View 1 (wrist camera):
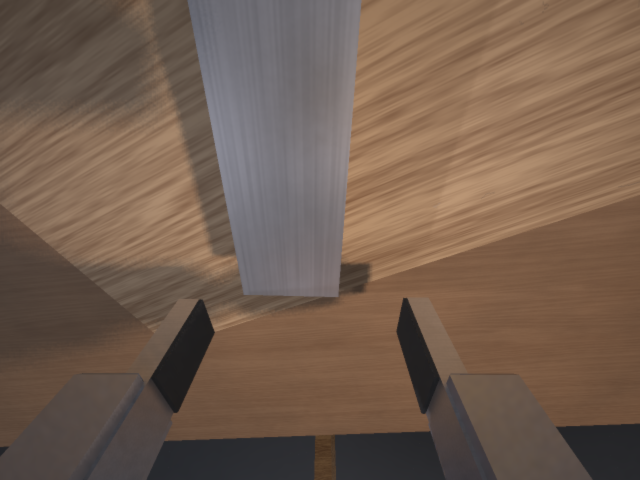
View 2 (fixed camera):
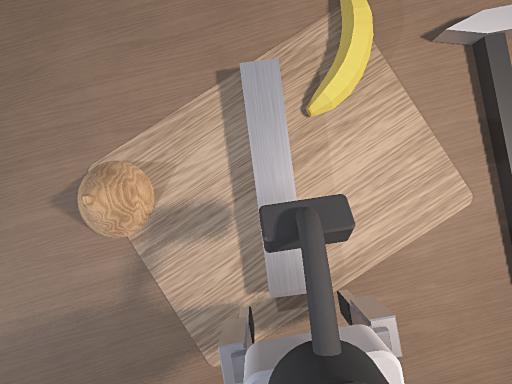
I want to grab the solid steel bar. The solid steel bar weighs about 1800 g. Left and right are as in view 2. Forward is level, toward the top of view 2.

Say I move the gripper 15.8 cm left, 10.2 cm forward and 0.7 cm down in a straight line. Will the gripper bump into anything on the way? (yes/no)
yes
